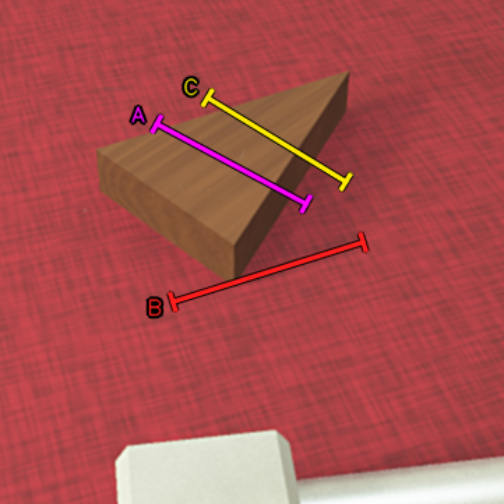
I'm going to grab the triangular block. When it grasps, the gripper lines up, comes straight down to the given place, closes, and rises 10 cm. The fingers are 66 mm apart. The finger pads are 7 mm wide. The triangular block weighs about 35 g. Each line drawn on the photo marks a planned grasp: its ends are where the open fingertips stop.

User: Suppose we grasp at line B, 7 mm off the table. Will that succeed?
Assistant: No
